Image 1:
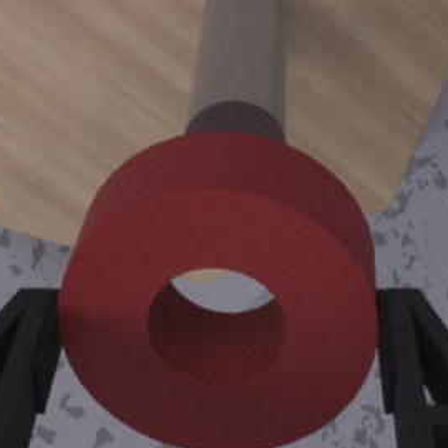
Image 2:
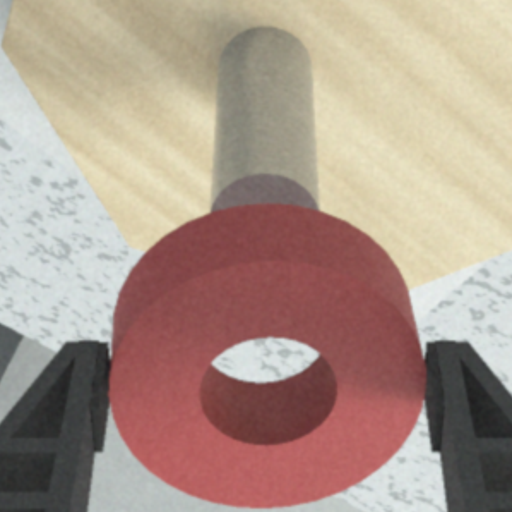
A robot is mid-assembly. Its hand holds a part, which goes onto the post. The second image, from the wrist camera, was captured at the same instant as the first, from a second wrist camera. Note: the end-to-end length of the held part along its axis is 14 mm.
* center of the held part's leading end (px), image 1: (227, 259)
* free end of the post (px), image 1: (234, 146)
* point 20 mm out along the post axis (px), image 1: (228, 220)
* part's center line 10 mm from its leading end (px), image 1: (219, 307)
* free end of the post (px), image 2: (264, 222)
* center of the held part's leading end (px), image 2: (263, 330)
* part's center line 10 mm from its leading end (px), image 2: (267, 375)
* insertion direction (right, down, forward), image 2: [0.00, -0.61, 0.79]
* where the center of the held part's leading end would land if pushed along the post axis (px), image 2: (263, 221)
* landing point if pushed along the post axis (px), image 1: (235, 147)

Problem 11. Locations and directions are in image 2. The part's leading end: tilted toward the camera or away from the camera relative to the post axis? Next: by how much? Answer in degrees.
toward, 1 deg

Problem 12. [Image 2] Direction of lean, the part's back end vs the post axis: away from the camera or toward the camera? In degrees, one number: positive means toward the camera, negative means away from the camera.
-1

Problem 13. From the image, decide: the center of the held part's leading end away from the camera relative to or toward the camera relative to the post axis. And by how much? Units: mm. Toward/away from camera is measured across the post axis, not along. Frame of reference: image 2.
toward, 0.1 mm

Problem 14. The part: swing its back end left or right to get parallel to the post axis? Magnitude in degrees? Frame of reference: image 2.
left, 3 deg

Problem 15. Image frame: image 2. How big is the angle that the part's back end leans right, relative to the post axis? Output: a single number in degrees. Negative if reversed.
+3

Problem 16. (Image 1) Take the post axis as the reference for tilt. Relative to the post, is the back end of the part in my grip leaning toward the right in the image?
No

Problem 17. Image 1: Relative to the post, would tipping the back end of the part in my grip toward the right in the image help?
Yes
